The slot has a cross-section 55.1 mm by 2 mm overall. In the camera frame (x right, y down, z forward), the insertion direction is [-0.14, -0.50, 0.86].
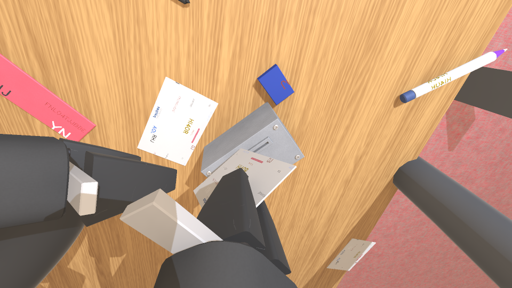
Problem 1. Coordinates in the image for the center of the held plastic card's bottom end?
x=218, y=168
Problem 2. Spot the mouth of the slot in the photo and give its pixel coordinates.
x=243, y=158
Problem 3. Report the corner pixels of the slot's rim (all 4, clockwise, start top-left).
x=220, y=173, x=267, y=141, x=268, y=143, x=221, y=175
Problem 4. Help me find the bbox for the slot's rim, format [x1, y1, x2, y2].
[220, 141, 268, 175]
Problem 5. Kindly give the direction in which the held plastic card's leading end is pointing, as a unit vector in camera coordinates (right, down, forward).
[-0.40, -0.11, 0.91]
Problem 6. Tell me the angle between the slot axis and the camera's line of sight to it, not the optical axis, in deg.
33°
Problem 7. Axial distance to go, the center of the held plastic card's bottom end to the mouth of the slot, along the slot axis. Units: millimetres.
11.8 mm
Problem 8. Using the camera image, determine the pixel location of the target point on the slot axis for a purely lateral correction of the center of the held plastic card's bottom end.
x=245, y=166
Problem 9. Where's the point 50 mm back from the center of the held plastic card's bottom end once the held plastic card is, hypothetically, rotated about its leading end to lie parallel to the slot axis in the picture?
x=217, y=212
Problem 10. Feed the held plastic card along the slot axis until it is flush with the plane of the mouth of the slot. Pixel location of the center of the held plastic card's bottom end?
x=218, y=161
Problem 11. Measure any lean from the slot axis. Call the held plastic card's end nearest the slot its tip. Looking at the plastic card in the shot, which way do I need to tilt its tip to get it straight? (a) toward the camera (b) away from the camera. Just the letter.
a
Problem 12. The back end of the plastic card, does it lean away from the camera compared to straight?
No
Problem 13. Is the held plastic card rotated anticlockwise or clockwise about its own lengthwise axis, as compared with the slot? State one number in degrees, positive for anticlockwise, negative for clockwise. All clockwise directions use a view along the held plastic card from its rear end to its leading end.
-3
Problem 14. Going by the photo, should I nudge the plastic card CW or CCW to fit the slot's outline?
Nudge it 3° CCW.
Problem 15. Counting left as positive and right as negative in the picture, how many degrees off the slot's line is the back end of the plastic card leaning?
-17°
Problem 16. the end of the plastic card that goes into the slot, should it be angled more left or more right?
right
